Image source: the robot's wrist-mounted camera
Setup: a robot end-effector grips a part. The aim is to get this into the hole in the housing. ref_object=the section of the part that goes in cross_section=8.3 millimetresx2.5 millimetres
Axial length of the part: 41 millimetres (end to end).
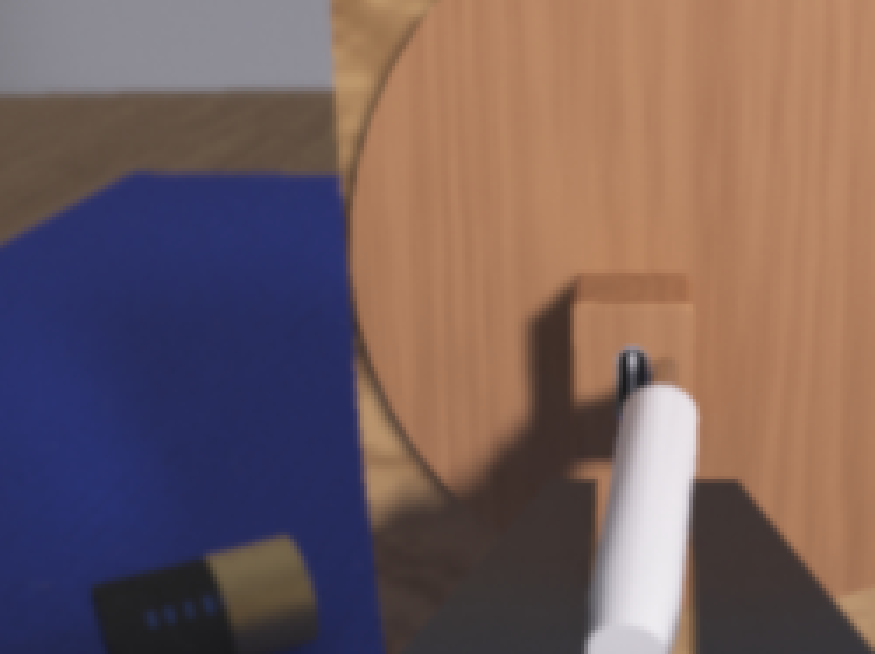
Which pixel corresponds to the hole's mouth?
[632, 385]
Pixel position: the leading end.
[665, 387]
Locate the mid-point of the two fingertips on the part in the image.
[644, 498]
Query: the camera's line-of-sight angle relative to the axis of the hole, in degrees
24
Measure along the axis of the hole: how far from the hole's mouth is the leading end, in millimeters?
3 mm
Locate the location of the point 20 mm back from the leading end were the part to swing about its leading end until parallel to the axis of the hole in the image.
[670, 474]
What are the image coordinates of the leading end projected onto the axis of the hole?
[632, 397]
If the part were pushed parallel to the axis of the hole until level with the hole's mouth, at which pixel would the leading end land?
[664, 375]
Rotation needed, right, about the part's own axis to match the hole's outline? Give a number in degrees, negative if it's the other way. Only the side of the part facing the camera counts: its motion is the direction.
0
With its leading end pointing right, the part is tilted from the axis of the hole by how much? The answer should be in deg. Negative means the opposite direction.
6
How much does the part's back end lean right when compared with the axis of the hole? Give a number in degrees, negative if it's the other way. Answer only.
-6
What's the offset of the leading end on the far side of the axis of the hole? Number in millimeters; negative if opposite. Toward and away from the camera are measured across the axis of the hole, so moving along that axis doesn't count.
-1
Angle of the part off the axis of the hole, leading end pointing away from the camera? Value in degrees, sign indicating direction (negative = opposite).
-10
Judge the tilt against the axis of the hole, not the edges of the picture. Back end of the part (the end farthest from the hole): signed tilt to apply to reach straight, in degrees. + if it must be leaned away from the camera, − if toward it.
-10°
